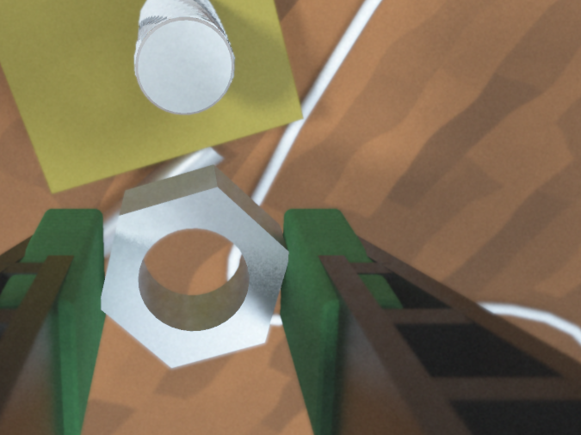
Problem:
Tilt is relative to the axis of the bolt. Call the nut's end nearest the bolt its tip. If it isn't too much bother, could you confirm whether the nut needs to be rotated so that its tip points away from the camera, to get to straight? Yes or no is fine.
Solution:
No

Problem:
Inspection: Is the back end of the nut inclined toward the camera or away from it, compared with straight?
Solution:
The back end is inclined 5° toward the camera.

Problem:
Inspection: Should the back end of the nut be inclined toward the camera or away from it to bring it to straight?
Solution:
The back end should be inclined 5° away from the camera.

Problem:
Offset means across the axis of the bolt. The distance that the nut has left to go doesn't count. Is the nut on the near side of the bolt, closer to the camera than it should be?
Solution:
No
